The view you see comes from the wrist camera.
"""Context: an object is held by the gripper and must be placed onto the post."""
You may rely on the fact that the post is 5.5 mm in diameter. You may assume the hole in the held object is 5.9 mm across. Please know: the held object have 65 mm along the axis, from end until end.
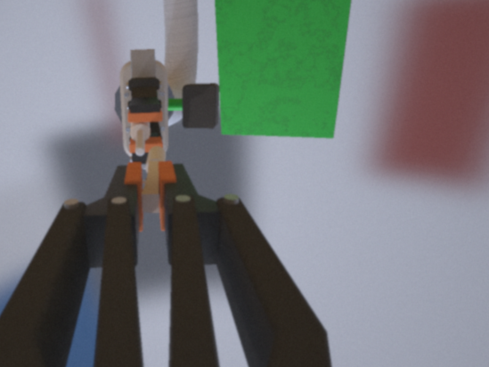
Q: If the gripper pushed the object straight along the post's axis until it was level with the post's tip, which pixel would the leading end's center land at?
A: (157, 153)
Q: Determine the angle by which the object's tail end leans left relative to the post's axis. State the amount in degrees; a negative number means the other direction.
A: 5
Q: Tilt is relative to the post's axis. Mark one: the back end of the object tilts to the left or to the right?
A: left
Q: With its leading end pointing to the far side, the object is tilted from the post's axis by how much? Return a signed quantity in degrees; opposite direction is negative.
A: 4
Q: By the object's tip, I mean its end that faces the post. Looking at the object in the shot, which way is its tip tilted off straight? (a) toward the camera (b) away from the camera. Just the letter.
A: b
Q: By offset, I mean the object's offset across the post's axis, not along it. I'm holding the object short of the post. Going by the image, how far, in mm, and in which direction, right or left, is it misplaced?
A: 9.8 mm, right
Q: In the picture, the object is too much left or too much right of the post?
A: Too much right
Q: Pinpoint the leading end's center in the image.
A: (157, 154)
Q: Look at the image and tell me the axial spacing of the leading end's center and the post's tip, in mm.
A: 0.6
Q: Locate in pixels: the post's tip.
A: (140, 151)
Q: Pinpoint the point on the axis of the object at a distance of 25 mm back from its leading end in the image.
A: (155, 168)
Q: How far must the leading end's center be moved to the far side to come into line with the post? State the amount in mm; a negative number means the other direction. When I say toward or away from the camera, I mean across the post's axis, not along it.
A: -2.0
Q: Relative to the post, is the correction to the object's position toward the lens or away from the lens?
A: Toward the lens
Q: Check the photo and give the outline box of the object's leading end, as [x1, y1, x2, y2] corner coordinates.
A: [148, 145, 165, 162]
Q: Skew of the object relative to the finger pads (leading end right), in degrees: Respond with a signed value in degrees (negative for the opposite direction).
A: 4
